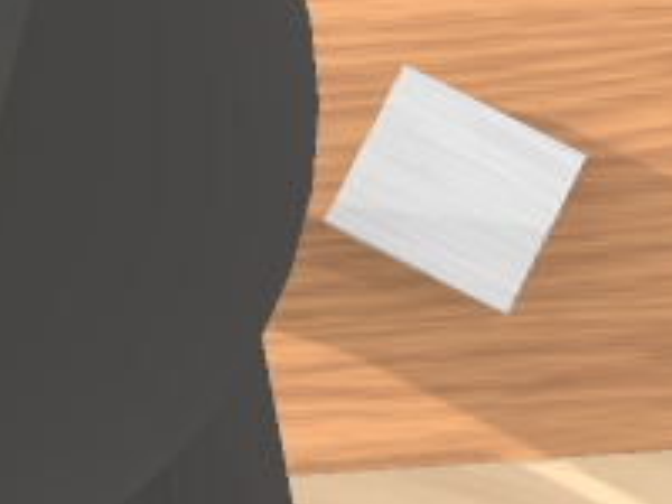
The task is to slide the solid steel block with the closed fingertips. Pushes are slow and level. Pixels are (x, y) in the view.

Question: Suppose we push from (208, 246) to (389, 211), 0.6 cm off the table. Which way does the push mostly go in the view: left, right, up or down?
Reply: right

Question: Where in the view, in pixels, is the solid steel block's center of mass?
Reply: (457, 194)

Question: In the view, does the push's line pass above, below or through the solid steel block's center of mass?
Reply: Through it

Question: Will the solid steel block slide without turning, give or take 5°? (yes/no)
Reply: yes
